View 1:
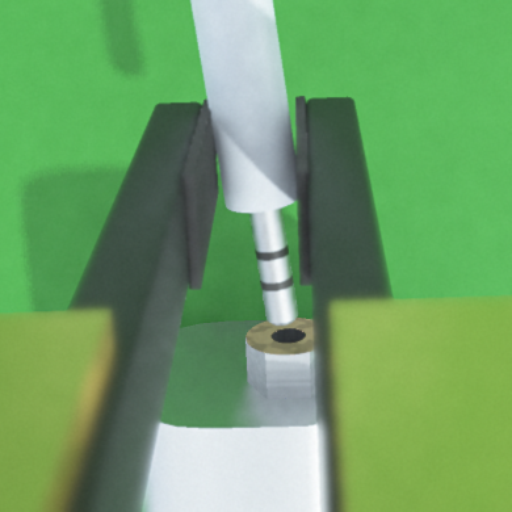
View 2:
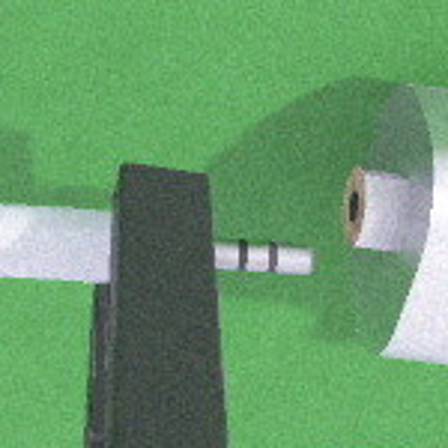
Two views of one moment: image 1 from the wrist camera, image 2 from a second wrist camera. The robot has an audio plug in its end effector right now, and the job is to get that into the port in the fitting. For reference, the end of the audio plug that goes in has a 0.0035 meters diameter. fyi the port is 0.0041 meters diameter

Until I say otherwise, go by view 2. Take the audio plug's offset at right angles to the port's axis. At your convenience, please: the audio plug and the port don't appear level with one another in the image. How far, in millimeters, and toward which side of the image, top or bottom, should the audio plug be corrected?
Toward the top, 7 mm
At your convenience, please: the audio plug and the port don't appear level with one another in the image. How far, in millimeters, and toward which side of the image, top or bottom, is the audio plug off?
Toward the bottom, 7 mm
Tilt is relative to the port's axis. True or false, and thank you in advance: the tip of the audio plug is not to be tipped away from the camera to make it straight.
False
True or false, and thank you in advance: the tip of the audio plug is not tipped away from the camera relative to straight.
True
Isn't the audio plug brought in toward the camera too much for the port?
Yes
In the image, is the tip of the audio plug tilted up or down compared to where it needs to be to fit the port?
up
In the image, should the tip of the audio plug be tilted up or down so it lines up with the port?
down
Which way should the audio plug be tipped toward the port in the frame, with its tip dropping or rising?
dropping
